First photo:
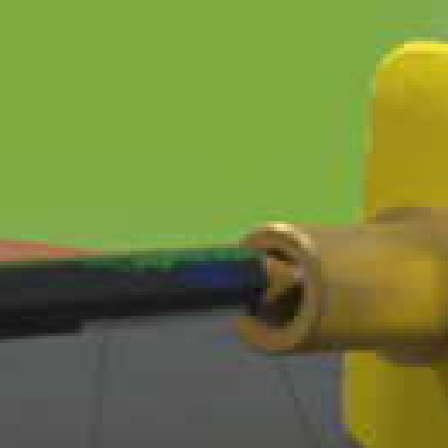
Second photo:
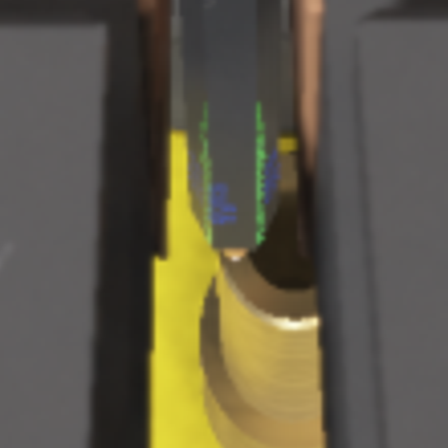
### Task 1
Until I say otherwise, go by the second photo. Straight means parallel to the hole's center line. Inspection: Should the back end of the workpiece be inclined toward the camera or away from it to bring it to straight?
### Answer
The back end should be inclined 2° toward the camera.

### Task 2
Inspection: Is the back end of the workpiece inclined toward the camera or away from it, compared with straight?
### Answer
The back end is inclined 2° away from the camera.

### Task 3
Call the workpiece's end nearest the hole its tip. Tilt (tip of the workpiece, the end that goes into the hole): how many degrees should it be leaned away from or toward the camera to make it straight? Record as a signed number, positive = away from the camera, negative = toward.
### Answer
2°

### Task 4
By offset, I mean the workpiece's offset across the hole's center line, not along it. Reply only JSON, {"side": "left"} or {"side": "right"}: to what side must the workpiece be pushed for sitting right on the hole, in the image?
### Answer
{"side": "right"}

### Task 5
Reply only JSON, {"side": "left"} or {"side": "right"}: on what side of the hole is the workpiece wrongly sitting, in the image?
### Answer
{"side": "left"}

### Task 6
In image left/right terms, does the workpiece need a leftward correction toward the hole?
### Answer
No

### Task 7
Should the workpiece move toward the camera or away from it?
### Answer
away
